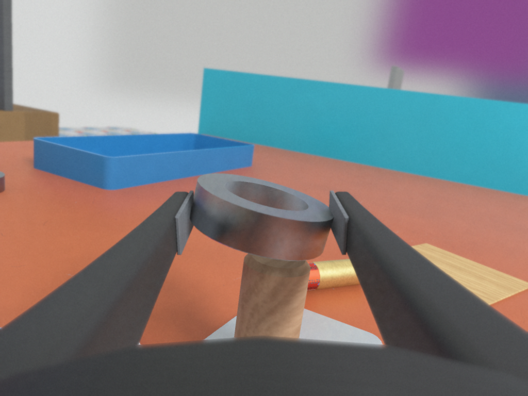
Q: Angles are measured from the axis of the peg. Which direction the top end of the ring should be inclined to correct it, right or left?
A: It should be inclined to the left.
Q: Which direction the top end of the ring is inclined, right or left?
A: It is inclined to the right.
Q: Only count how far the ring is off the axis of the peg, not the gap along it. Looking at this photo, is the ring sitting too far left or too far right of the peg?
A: It's sitting too far left.
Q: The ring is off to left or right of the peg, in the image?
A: Left
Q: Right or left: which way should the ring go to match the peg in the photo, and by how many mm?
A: Right, 7.6 mm
